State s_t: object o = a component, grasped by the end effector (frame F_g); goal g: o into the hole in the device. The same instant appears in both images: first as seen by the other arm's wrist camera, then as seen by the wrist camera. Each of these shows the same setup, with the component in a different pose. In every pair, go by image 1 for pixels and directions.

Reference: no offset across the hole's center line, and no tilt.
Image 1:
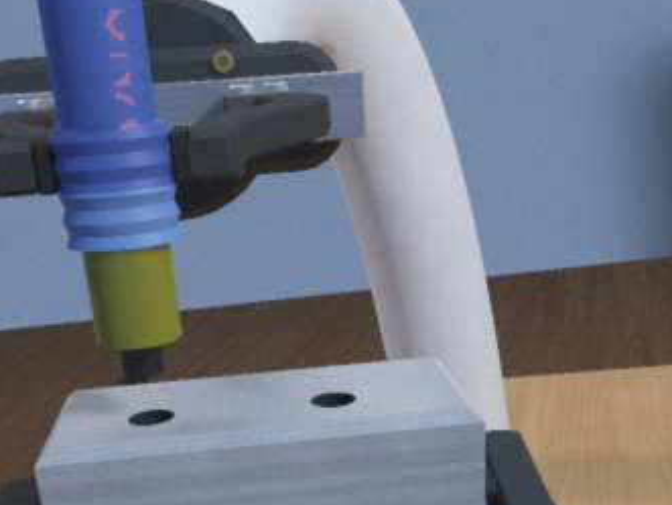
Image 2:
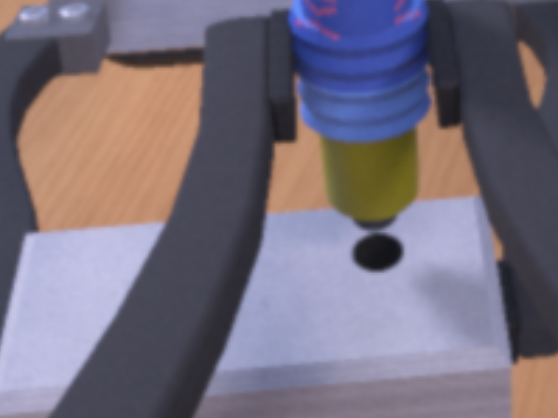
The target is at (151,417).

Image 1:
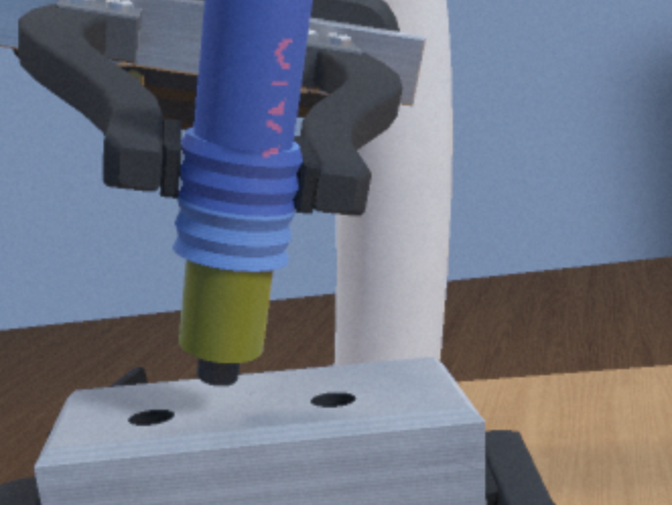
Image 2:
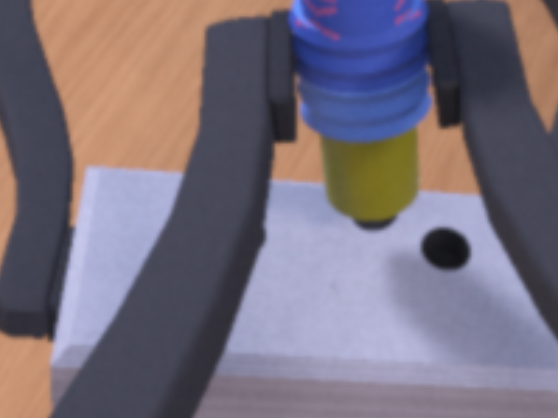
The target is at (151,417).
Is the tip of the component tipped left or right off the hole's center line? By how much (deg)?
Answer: left, 11.2°
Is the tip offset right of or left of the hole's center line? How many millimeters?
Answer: right, 9.8 mm
